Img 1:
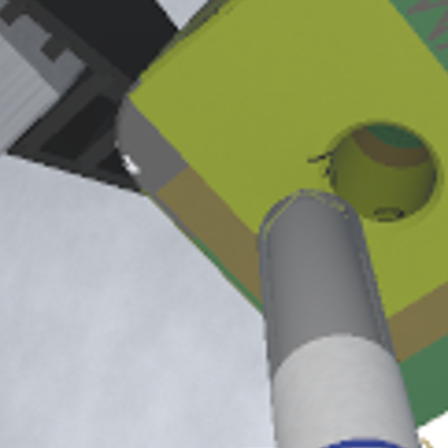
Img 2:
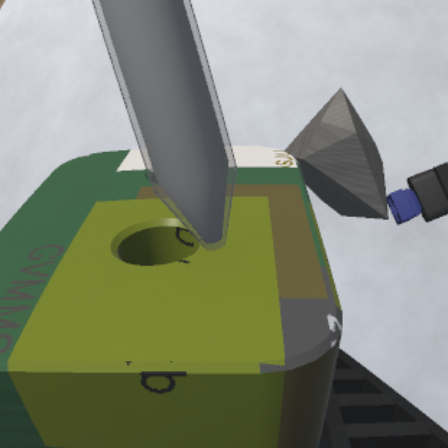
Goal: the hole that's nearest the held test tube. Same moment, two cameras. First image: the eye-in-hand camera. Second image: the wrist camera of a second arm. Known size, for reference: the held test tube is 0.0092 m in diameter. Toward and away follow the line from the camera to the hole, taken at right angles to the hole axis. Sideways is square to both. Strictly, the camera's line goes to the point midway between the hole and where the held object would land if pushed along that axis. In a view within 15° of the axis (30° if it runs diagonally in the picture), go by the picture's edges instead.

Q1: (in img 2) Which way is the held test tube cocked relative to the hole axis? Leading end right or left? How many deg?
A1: 13° right

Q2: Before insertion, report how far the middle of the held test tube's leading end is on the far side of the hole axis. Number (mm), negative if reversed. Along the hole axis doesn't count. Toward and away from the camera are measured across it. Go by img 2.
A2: -3.6

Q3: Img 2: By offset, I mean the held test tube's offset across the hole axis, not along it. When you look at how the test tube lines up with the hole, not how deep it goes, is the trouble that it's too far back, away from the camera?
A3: No

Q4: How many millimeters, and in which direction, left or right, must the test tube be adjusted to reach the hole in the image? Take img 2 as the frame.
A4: 6.6 mm, left

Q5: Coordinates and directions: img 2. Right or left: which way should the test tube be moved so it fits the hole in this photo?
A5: left

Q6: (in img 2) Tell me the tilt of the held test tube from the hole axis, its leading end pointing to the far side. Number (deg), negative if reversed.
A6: -9

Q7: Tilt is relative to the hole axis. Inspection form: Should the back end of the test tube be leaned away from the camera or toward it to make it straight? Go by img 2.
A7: The back end should be leaned 9° toward the camera.

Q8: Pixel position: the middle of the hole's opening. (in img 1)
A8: (380, 177)

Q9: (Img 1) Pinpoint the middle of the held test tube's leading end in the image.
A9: (304, 199)

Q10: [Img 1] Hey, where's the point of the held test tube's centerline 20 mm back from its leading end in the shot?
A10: (321, 305)

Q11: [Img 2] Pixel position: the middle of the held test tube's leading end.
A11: (215, 246)

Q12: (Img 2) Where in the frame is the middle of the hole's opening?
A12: (157, 239)

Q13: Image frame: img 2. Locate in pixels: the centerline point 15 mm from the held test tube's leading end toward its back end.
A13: (176, 118)

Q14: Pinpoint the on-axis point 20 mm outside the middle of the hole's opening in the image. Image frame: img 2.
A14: (141, 72)

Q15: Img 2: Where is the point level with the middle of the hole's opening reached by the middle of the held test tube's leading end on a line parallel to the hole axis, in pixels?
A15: (215, 249)

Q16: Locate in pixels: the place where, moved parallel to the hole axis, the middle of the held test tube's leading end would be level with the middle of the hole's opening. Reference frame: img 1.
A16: (305, 197)

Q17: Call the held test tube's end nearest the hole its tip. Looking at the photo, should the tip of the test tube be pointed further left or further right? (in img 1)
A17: It should be pointed further right.

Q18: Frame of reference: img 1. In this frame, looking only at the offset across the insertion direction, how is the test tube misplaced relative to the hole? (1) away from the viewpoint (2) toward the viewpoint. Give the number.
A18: 1

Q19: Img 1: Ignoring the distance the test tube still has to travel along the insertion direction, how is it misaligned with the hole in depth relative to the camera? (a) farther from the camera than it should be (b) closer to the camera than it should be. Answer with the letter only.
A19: a
